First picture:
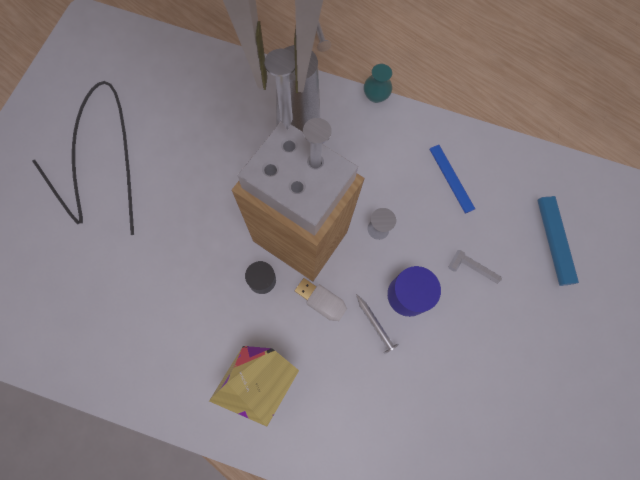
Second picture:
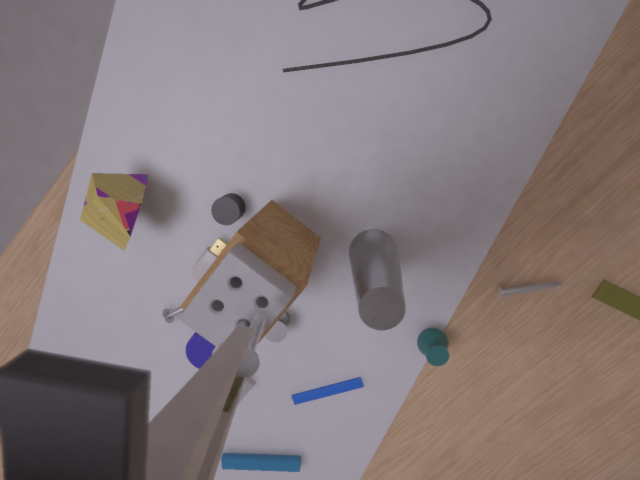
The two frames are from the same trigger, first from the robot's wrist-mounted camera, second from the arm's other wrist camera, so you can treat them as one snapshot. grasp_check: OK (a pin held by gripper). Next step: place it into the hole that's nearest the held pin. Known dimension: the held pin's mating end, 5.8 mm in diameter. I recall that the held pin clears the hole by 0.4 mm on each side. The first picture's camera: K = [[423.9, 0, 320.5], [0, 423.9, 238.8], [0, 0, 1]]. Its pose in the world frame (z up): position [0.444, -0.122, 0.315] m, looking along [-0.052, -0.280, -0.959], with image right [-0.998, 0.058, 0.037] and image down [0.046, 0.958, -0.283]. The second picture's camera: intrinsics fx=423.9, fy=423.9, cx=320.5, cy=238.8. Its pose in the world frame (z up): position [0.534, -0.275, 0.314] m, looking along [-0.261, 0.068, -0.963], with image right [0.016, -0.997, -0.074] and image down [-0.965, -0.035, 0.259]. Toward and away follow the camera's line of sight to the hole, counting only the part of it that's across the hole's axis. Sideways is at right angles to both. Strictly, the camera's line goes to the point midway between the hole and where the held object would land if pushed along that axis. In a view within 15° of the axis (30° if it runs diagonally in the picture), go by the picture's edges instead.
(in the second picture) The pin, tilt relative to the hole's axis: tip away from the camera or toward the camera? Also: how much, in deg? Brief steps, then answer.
Tip at (262, 312)
30 mm back along its center line: (250, 342)
If it were straight, that would be at (247, 343)
The difference has a component of 2.3 px toward the camera
At about 2.15 px/mm, that's 2.3 / 2.15 = 1.1 mm
Its rear end leans asin(1.1 / 30) = 2° that way, so its tip points away from the camera
=> Away, 2 degrees
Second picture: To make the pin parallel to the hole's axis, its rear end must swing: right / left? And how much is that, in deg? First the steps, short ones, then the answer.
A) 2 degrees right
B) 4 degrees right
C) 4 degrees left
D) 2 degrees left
Tip at (262, 312)
30 mm back along its center line: (250, 342)
If it were straight, that would be at (247, 343)
The difference has a component of 2.3 px right
At about 2.43 px/mm, that's 2.3 / 2.43 = 0.9 mm
Its rear end leans asin(0.9 / 30) = 2° that way, so its tip points left
=> D
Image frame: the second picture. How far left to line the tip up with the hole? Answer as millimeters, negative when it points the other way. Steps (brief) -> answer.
Tip at (262, 312), hole at (261, 303)
Gap along the axis ≈ 11.2 mm
Pushed straight in, it lands at (267, 302)
Its miss has a component of 4.8 px right
Scale that way ≈ 1.98 px/mm
Offset = 4.8 / 1.98 = 2.4 mm
=> 2.4
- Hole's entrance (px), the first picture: (289, 145)
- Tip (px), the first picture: (287, 128)
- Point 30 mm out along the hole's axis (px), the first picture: (286, 112)
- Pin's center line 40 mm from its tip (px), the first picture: (281, 72)
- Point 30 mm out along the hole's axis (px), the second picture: (247, 330)
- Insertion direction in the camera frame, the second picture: [0.07, -0.26, 0.96]
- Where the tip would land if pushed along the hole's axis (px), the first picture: (288, 140)
